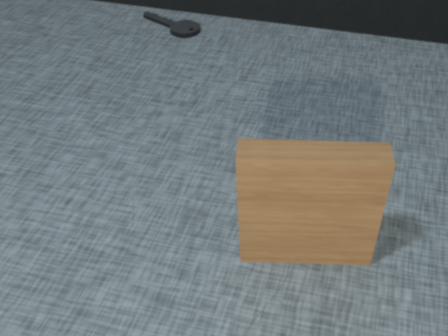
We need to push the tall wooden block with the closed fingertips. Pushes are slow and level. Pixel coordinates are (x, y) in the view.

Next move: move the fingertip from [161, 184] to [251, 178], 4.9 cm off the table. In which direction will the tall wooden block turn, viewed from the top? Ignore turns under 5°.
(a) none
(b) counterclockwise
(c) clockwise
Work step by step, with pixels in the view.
In the view, it goes mostly right.
The center of mass is at [309, 206]. Projected to the push's height, it's at [312, 175].
The push's line passes through the center of mass.
Pushing right, through the center of mass, slides it with almost no turn.
Answer: a
